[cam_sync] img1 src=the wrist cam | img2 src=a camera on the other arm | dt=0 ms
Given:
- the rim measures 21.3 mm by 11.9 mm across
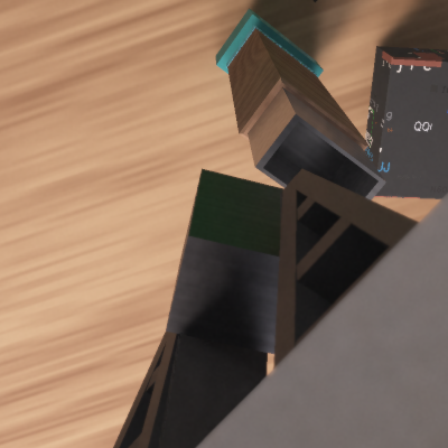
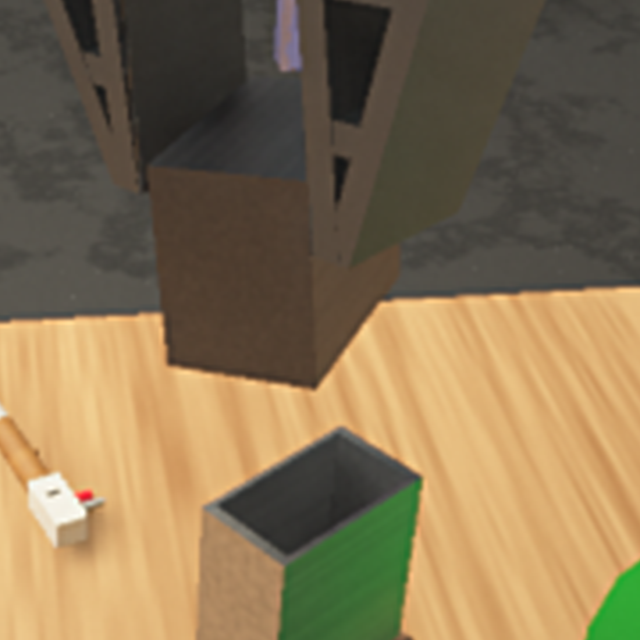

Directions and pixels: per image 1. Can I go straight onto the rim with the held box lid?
Not yet. Swing the held box lid's back end 7° right and 5° towards the camera, pivoting on its leading end. Turn it 23° clockwise, as seen from its back end. Move the held box lid 11.9 mm right and 1.3 mm towards the camera. Then slide it straight on.

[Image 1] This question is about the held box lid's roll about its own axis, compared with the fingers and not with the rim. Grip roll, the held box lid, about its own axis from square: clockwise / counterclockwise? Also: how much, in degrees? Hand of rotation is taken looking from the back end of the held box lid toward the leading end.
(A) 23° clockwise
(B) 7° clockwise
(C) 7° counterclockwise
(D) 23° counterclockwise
D

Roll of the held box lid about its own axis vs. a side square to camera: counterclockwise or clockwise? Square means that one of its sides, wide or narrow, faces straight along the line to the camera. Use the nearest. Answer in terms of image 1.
clockwise
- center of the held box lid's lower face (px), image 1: (267, 229)
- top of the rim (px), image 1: (321, 174)
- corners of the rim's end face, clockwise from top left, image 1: (295, 113), (386, 182), (345, 231), (254, 167)
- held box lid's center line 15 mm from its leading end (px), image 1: (266, 278)
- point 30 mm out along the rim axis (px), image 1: (351, 238)
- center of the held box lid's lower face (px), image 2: (287, 321)
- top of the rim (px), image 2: (314, 491)
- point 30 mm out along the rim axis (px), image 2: (338, 244)
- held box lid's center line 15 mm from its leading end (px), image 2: (281, 190)
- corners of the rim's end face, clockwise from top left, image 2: (201, 507), (341, 424), (424, 476), (283, 566)
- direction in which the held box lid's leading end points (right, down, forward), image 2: [0.10, 0.86, 0.50]
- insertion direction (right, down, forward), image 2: [0.01, 0.80, 0.59]
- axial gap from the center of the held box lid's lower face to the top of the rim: 13.5 mm
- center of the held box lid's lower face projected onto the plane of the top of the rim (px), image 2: (279, 423)
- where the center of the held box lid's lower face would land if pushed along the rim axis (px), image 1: (261, 202)

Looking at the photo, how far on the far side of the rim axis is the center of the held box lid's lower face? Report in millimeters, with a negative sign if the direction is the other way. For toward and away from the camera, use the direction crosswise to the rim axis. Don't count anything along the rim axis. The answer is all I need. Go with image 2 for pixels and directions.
11.2

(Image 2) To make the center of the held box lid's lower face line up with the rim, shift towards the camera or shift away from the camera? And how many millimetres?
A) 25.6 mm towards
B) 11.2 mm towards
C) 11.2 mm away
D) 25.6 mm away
B
